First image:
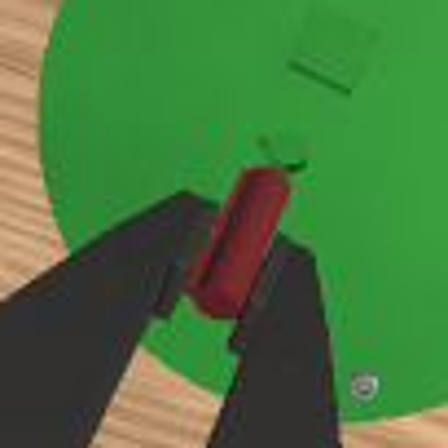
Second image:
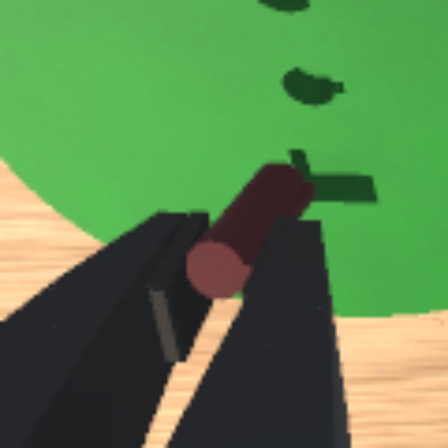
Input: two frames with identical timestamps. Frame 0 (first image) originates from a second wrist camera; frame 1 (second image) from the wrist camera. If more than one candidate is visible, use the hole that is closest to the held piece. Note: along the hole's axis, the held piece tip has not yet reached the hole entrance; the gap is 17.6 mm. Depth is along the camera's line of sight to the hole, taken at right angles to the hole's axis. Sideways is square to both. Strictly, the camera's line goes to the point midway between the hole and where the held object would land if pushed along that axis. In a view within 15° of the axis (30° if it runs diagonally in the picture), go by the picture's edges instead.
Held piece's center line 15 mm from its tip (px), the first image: [237, 255]
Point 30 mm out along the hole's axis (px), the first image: [256, 209]
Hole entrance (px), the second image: [309, 86]
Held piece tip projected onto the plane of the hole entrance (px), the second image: [309, 86]
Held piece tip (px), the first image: [269, 183]
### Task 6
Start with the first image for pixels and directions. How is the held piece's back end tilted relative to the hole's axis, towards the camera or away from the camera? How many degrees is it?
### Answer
28° away
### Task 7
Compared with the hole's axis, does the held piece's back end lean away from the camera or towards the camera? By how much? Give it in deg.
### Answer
28° away
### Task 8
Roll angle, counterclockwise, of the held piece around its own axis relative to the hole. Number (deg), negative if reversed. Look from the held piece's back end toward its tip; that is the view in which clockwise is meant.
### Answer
-1
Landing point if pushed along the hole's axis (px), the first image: [285, 152]
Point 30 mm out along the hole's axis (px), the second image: [258, 267]
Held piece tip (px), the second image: [280, 187]
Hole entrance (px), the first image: [285, 152]
